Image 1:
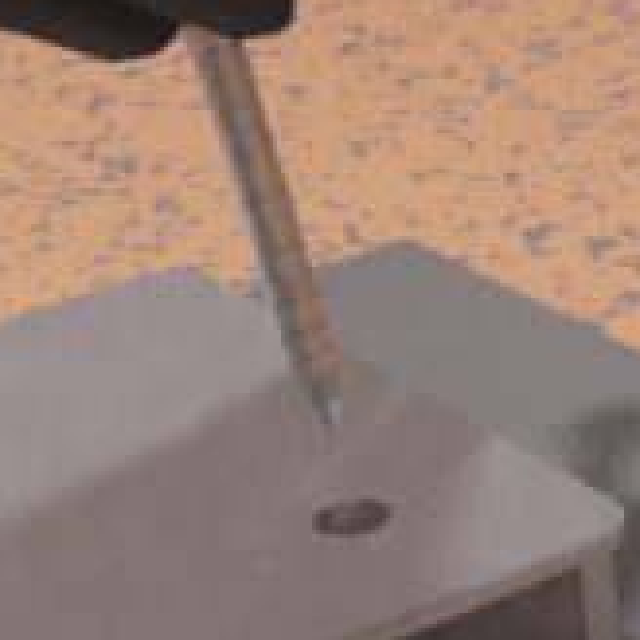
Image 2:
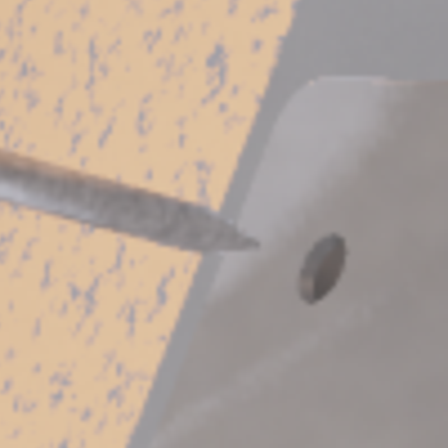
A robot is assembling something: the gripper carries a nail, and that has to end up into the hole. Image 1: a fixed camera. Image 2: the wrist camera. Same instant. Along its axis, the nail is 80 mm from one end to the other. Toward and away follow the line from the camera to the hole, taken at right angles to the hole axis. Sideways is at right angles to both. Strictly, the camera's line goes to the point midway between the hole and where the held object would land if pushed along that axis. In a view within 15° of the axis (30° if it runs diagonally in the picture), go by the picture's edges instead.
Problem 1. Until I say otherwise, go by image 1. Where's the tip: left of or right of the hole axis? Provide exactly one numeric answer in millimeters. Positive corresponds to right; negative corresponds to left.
-0.5
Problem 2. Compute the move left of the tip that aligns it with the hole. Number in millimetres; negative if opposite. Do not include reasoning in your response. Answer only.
-0.5
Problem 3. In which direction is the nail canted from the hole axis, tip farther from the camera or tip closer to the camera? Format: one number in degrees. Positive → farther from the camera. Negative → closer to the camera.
-4
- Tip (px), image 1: (336, 436)
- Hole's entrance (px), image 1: (353, 517)
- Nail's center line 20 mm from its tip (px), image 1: (268, 212)
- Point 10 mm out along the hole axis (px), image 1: (338, 406)
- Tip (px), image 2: (258, 245)
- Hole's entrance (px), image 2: (321, 268)
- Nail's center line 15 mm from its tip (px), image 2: (124, 209)
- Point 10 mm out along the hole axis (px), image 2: (234, 230)
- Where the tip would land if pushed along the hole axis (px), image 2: (322, 273)
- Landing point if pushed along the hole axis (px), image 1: (347, 517)
